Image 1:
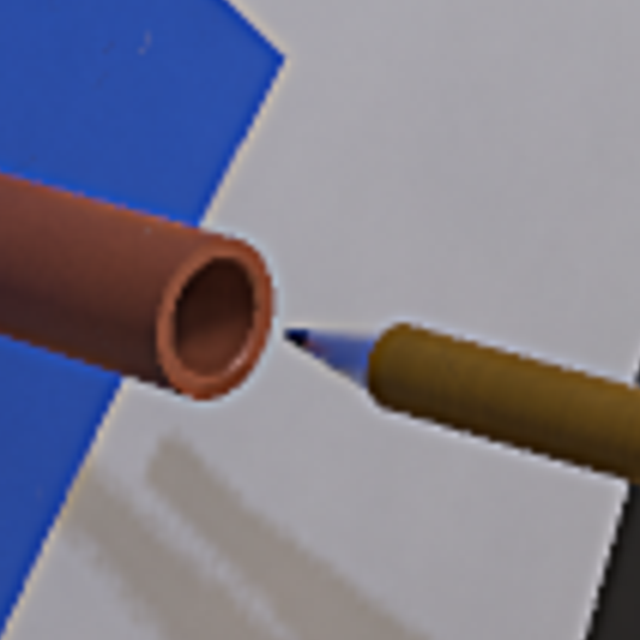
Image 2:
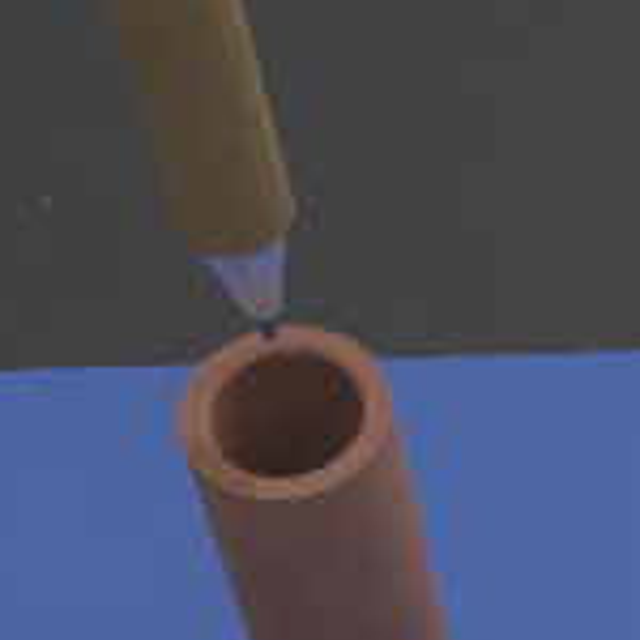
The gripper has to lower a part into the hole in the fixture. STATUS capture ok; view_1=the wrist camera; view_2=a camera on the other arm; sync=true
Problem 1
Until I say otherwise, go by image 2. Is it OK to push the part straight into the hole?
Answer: Yes. It's lined up and straight, so push it straight in.
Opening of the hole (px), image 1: [217, 319]
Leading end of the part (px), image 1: [287, 334]
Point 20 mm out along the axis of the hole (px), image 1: [384, 369]
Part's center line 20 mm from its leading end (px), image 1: [461, 385]
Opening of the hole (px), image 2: [284, 411]
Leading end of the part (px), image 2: [271, 337]
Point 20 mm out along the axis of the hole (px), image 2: [229, 220]
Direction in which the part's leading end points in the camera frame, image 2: [0.00, 0.46, 0.89]
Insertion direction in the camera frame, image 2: [0.00, 0.46, 0.89]
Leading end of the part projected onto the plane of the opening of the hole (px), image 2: [292, 412]
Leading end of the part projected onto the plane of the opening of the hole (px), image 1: [220, 314]
